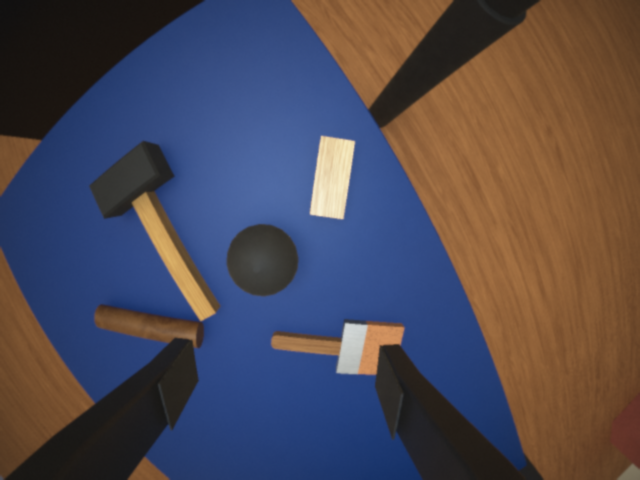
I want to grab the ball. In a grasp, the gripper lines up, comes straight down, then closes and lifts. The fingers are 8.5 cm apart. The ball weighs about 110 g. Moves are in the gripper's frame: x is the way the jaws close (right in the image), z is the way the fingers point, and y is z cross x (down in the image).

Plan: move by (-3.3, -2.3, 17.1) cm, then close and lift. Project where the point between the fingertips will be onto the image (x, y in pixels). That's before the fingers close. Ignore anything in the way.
(264, 247)

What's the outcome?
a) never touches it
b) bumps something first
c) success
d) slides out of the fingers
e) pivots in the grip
c

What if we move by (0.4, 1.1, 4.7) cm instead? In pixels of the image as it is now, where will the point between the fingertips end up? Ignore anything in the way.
(296, 341)

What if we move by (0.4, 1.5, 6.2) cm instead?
(298, 335)
